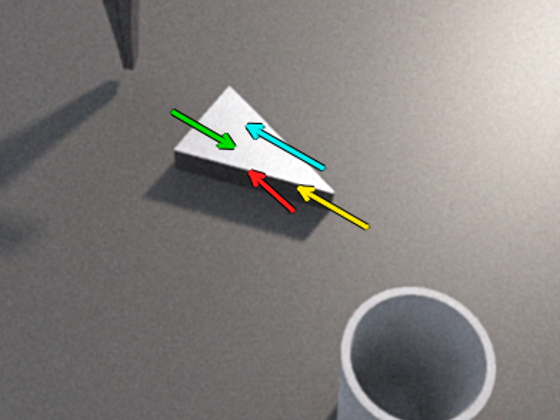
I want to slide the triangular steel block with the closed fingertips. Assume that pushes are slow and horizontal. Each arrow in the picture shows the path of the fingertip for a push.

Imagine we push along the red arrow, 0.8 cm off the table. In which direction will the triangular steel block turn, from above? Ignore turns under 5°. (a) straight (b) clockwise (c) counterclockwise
c
